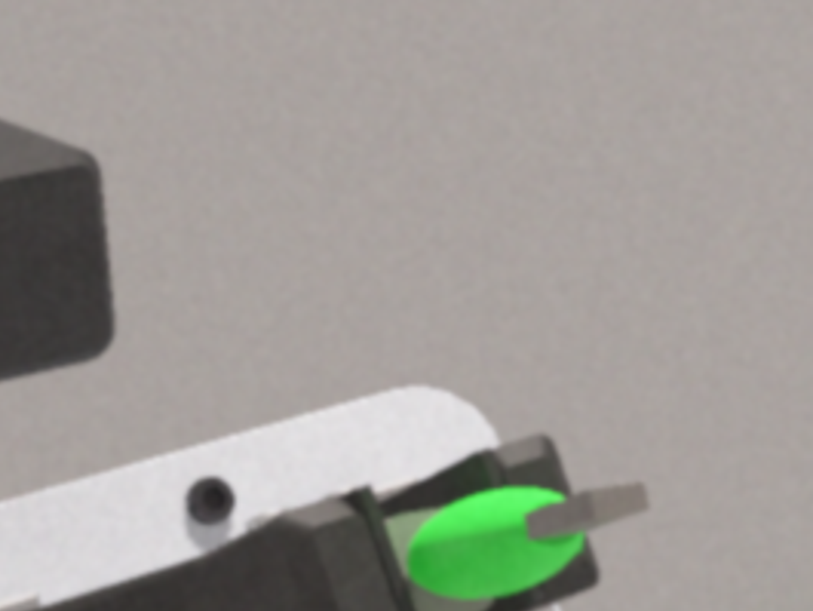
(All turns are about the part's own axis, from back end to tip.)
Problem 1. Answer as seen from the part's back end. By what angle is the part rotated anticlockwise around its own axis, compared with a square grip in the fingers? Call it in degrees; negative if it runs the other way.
+8.3
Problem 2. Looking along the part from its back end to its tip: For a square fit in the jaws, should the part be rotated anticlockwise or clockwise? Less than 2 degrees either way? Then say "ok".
Clockwise
